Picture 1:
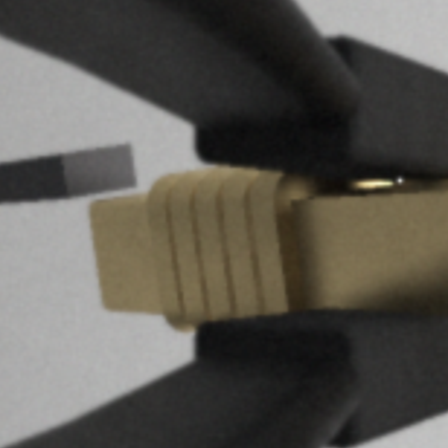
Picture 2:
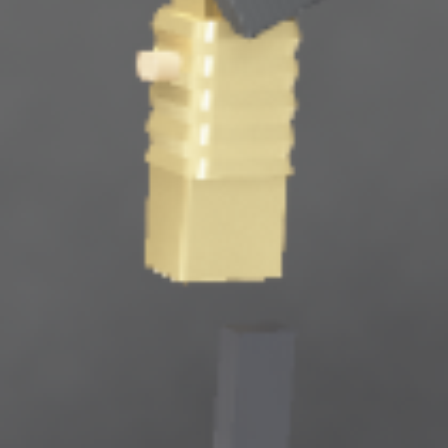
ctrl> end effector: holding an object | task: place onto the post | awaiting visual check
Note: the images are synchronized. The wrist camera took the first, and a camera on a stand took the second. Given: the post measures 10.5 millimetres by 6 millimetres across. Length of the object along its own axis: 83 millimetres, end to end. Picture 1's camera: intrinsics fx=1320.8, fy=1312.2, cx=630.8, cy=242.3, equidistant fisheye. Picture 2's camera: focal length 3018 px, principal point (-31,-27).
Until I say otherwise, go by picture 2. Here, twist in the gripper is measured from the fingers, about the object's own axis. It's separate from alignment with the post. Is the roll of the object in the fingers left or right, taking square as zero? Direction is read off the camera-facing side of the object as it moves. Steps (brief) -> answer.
Across its leading end, its midline runs from (161,273) to (262,268)
Square in the fingers, that would run from (158,271) to (266,270)
So it's rolled about 9° right
Answer: right
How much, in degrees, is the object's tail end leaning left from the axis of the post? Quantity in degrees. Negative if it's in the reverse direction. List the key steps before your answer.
Leading end at (212,270)
30 mm back along its center line: (222,91)
If it were straight, that would be at (223,90)
The difference has a component of 1.1 px left
At about 6.15 px/mm, that's 1.1 / 6.15 = 0.2 mm
Its tail end leans asin(0.2 / 30) = 0° that way
Answer: 0
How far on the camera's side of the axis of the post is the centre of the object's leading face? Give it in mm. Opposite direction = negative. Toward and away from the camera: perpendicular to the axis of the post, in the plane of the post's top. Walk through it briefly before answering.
Picture 2: leading end at (212,270), post at (258,328)
Picture 1: leading end at (157,245), post at (100,170)
Let g be the gap along the axis, d the offset away from picture 2's camera, and s the offset to the right in picture 2
s ≈ -8.0 mm
In picture 2 it looks 8.7 mm out along the axis: 0.97 g + 0.23 d = 8.7
In picture 1 it looks 10.4 mm across the axis (down is positive): 0.89 d - 0.46 s = 10.4
Solving: g = 7.2 mm, d = 7.6 mm
Answer: -7.6
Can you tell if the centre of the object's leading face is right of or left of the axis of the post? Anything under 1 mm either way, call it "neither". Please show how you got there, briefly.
Leading end at (212,270), post at (258,328)
Gap along the axis ≈ 7.2 mm
Pushed straight on, it lands at (209,313)
Its miss has a component of 49.3 px left
Scale that way ≈ 6.15 px/mm
Offset = 49.3 / 6.15 = 8.0 mm
Answer: left
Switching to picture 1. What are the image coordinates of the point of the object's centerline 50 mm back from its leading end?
(397,242)
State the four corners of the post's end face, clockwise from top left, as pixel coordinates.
(61,154), (131,143), (137,186), (68,199)
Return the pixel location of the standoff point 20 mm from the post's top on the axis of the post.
(171,162)
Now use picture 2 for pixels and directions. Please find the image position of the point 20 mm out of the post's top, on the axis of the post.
(266,206)
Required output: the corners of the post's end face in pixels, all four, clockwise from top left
(221,325), (277,322), (295,330), (239,334)
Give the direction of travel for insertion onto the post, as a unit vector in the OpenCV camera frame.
[-0.05, 0.99, 0.12]
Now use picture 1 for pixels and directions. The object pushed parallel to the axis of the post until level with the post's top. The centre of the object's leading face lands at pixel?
(132,245)
